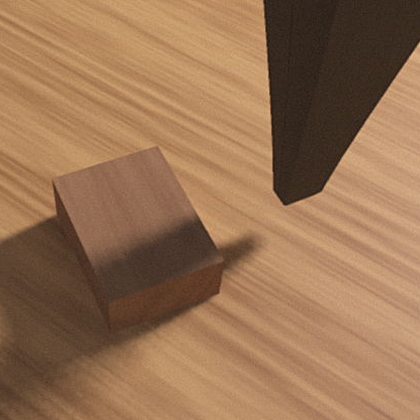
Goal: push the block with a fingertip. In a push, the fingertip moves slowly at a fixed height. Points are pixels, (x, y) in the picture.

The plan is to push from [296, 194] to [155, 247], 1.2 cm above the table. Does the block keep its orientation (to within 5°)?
No.

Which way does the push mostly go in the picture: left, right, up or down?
left
